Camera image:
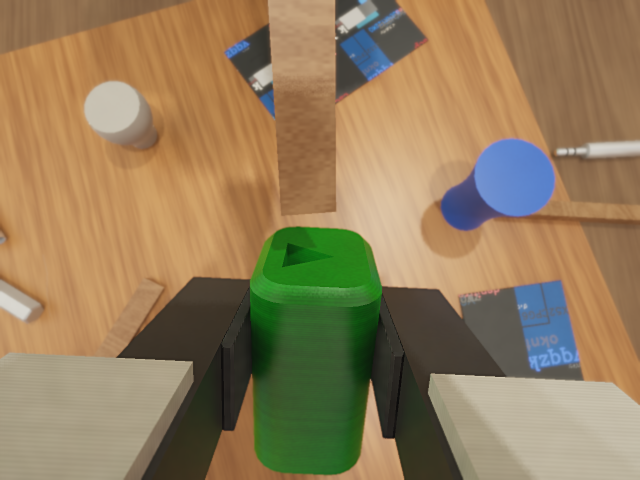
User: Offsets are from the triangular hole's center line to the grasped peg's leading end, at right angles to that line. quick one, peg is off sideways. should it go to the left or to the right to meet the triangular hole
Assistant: to the left

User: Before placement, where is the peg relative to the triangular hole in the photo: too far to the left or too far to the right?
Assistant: It's too far to the right.

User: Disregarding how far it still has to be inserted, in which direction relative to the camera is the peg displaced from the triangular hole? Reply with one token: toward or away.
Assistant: toward

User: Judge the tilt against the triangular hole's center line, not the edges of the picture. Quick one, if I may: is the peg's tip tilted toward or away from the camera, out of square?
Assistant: Toward

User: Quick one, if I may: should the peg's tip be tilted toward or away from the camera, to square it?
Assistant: Away

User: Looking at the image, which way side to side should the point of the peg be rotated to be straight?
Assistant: Left
